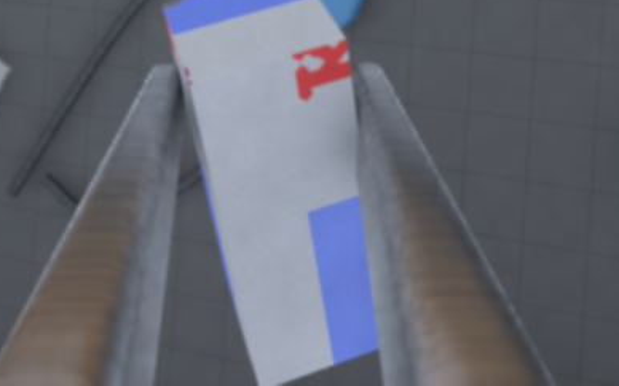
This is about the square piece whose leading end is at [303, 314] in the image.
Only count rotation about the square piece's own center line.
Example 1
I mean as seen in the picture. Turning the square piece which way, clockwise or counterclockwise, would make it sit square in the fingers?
Clockwise

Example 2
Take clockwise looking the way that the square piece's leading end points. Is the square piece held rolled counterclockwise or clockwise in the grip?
Counterclockwise
